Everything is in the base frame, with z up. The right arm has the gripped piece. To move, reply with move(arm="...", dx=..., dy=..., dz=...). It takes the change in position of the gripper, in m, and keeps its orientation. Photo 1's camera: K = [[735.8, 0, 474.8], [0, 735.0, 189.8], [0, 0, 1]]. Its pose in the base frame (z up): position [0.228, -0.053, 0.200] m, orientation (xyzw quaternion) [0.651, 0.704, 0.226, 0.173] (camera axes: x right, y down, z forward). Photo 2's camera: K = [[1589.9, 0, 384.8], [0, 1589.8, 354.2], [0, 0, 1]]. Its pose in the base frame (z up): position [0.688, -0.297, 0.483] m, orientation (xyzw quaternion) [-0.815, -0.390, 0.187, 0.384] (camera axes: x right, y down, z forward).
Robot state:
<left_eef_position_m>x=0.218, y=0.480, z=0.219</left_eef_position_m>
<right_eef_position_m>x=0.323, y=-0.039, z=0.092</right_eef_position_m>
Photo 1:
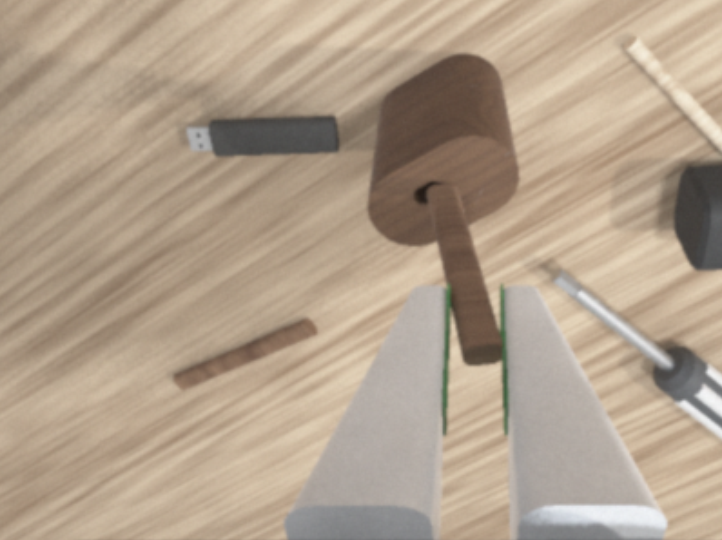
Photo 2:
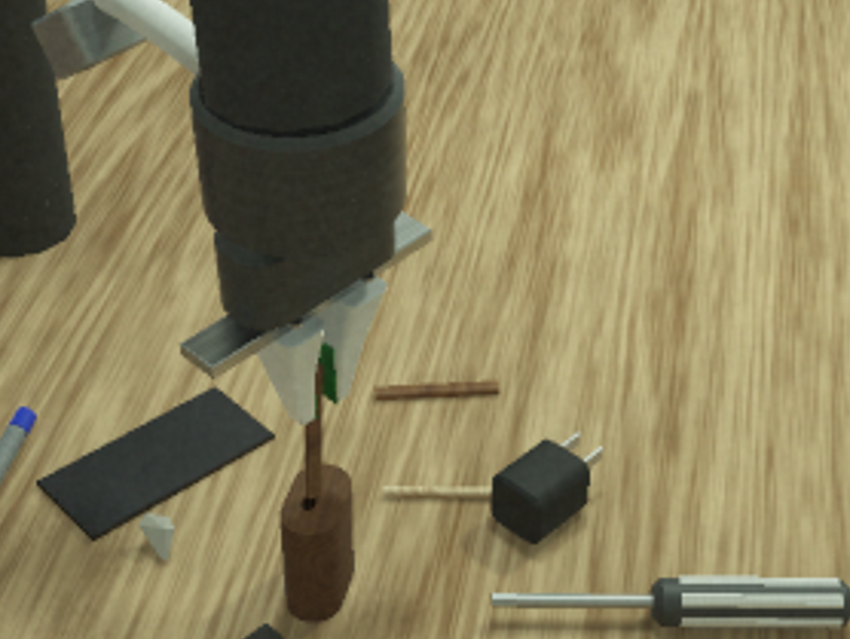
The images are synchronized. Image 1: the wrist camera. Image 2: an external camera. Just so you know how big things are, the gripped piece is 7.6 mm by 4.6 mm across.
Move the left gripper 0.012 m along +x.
move(arm="left", dx=0.012, dy=0.000, dz=0.000)
